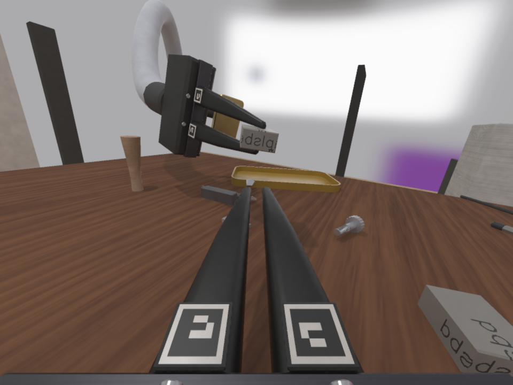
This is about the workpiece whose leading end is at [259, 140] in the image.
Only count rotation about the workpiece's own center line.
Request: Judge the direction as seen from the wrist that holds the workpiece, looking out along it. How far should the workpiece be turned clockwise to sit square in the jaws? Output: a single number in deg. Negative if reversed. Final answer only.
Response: -6.9
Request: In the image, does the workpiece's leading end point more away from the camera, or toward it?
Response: Toward
